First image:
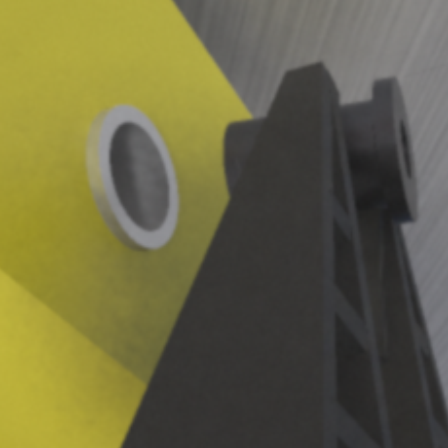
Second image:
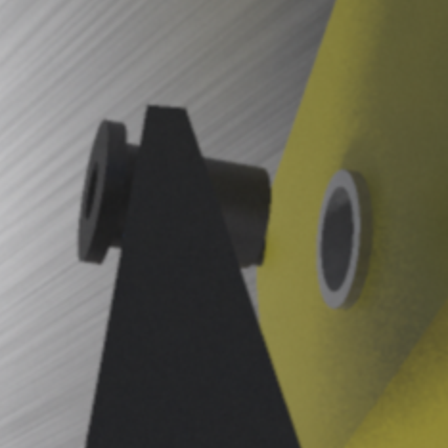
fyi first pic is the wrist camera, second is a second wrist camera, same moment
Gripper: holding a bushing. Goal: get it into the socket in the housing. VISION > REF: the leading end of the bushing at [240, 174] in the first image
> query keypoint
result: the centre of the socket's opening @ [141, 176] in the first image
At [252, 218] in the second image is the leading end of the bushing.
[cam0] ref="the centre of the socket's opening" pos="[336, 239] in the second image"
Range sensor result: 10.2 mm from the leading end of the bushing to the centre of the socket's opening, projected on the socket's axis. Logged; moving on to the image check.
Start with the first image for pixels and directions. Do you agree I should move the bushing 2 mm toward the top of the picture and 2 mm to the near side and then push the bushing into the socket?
Not yet. Tilt the bushing's tail end 5 degrees toward the top of the picture and 6 degrees to the near side, pivoting on its tip. Then make that move, and push it straight in.
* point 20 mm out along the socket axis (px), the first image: [314, 133]
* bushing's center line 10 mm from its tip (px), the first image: [332, 160]
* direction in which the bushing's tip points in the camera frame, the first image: [-0.98, 0.14, 0.17]
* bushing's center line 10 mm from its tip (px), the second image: [163, 202]
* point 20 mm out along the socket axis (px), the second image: [159, 227]
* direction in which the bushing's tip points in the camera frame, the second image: [0.96, 0.15, 0.21]
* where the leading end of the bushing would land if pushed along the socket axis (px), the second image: [344, 224]
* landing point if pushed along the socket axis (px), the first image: [155, 194]
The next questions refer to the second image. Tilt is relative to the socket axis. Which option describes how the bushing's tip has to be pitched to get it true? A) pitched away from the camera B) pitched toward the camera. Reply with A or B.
B
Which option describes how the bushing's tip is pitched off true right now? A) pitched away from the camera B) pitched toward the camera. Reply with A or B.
A
